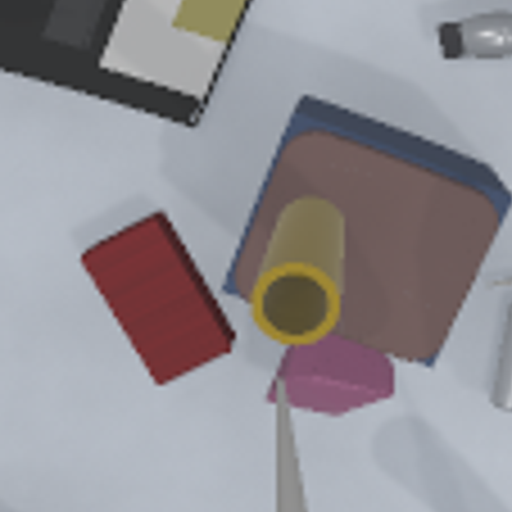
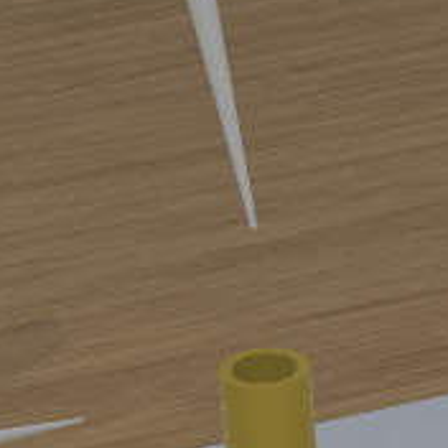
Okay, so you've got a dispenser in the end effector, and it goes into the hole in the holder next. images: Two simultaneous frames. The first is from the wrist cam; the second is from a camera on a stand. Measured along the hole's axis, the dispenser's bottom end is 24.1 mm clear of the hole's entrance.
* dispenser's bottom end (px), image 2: (254, 227)
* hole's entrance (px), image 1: (295, 304)
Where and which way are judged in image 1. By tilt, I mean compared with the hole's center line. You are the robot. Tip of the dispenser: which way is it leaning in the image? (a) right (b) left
b
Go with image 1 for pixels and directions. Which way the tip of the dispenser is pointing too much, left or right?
It points too much to the left.
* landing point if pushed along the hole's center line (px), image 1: (287, 344)
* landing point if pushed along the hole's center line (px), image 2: (264, 348)
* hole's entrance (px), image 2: (264, 368)
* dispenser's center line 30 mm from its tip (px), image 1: (289, 484)
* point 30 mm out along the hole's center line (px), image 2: (251, 215)
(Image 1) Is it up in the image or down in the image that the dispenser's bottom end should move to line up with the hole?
up
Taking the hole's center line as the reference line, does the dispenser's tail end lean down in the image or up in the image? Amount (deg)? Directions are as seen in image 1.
down, 17°
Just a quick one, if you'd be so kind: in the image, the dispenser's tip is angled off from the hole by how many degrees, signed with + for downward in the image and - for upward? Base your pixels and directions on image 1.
-17°
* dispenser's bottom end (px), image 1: (280, 380)
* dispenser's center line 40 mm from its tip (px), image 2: (205, 15)
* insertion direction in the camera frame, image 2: [0.09, 0.97, 0.24]
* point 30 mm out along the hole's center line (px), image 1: (287, 345)
